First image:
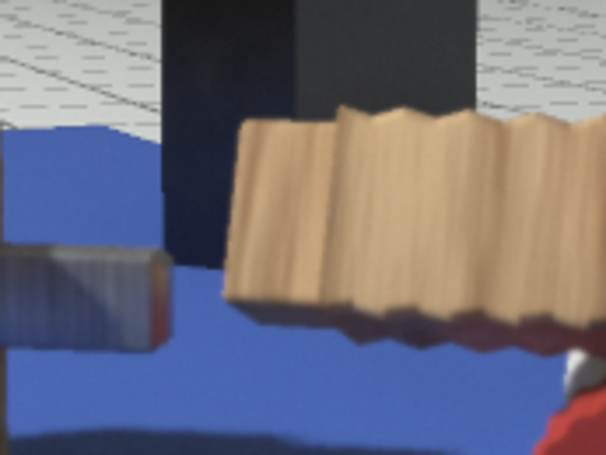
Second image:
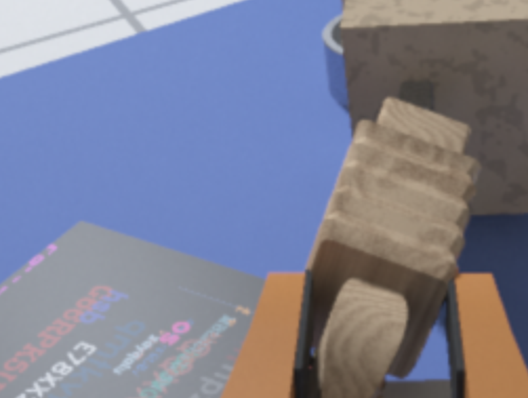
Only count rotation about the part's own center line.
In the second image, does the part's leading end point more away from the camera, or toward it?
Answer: Away

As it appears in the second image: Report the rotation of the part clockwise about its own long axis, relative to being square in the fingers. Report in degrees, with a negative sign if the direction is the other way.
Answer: 17.1

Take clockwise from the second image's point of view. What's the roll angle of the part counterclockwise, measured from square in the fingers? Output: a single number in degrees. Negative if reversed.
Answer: -17.1

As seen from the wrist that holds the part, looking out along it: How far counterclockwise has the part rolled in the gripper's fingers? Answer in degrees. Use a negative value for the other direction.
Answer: -17.1

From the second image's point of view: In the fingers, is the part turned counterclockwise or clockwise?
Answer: Clockwise
